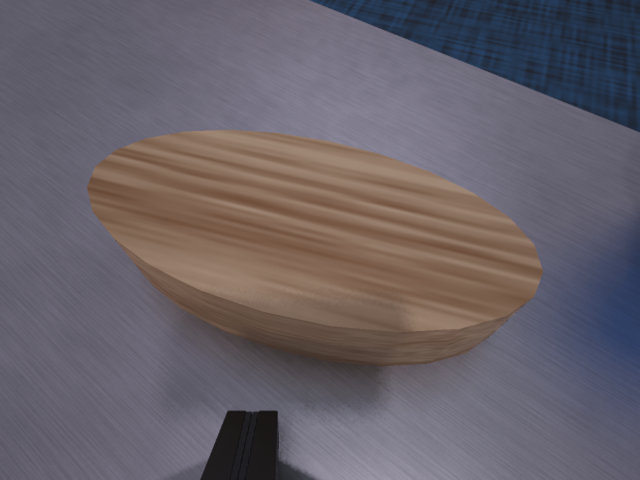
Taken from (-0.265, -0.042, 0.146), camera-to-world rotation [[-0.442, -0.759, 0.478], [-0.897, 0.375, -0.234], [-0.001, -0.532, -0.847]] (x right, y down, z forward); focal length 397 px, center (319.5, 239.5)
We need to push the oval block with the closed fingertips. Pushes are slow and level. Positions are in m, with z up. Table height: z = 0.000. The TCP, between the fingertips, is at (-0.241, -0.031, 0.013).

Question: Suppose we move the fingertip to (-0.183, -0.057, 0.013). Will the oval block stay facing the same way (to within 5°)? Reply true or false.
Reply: false
